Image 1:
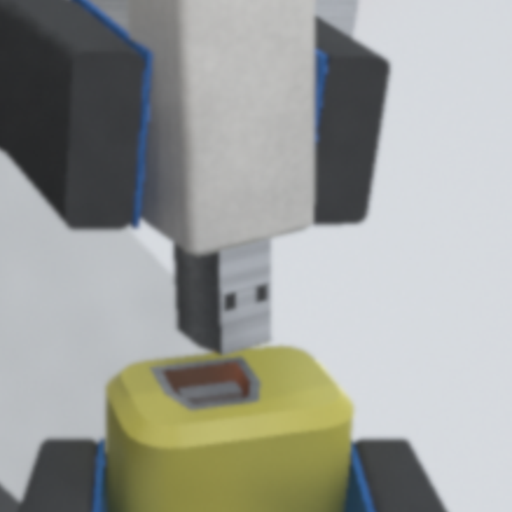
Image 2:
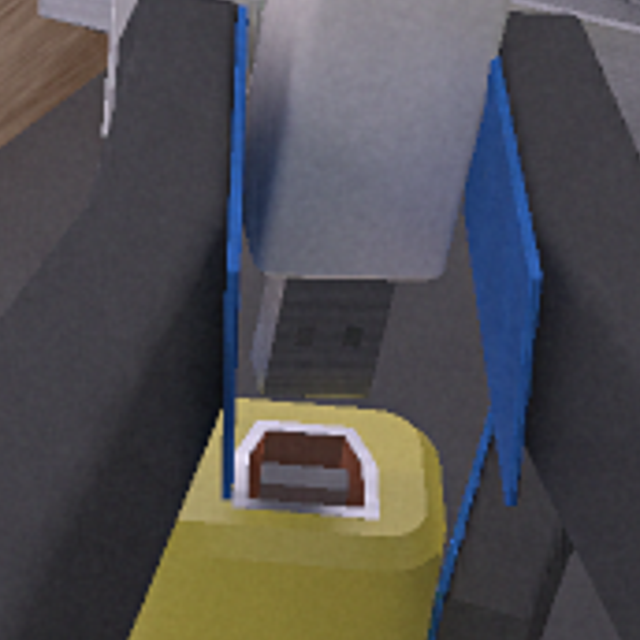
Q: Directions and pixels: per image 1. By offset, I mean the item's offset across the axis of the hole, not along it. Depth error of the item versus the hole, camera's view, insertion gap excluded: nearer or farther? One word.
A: nearer

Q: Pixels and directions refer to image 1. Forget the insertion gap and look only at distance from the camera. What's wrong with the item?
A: Too close to the camera.

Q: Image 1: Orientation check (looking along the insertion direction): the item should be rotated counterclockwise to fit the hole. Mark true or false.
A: False

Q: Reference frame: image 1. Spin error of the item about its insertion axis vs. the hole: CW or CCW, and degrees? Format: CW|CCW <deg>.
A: CCW 11

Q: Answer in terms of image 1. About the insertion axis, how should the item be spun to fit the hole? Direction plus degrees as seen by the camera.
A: CW 11°

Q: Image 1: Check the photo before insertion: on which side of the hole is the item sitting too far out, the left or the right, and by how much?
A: The right, 2 mm

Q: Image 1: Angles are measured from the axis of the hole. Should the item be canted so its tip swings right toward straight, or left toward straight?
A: Left

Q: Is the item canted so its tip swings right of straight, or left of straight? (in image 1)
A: Right

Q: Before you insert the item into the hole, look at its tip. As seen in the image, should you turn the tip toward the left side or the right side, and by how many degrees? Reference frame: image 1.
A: The left side, 4 degrees
